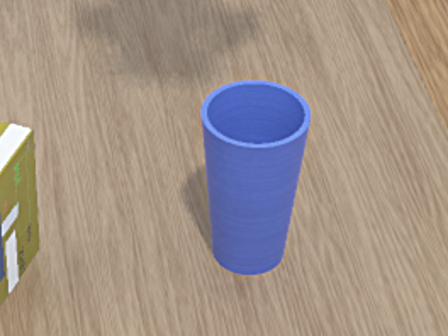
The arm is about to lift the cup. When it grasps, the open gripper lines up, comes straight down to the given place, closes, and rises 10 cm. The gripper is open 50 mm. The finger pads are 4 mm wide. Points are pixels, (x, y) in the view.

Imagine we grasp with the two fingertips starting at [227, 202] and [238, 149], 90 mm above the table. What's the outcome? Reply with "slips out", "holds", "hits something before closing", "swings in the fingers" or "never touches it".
holds
